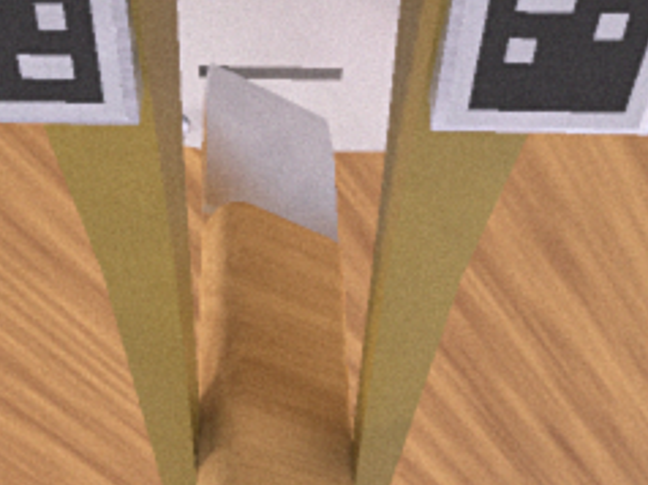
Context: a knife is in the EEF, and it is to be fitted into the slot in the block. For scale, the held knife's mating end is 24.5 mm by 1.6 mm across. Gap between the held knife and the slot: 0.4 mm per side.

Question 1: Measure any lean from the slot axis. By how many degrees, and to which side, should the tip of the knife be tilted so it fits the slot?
2° to the right

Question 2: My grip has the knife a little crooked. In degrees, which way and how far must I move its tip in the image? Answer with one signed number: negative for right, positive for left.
-2°

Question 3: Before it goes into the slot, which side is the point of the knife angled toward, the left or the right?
It's angled toward the left.

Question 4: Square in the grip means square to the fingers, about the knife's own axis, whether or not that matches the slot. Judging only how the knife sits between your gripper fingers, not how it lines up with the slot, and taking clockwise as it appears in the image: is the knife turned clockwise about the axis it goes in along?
Yes

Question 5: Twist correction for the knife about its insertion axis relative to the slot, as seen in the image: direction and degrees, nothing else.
counterclockwise 30°

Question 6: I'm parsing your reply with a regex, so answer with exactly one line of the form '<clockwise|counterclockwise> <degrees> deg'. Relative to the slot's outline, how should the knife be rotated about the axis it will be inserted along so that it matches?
counterclockwise 30 deg

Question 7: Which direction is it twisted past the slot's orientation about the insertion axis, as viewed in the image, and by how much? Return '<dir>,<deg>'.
clockwise,30

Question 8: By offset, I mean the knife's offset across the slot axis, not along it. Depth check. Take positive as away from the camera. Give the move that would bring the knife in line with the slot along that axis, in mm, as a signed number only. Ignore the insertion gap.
+2.7

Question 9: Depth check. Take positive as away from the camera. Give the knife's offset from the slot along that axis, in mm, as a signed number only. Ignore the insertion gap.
-2.7
